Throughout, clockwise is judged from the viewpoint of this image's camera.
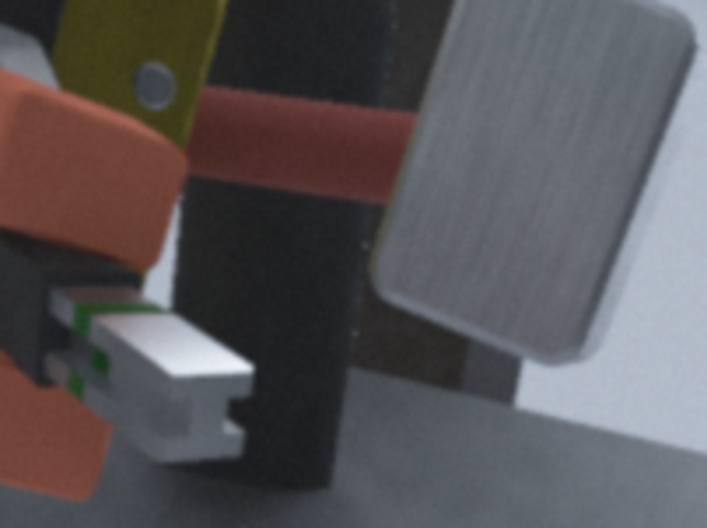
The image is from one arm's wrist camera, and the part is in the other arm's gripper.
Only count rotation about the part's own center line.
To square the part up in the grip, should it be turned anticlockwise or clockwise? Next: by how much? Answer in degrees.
clockwise, 12.6°

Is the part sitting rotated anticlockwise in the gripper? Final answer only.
yes
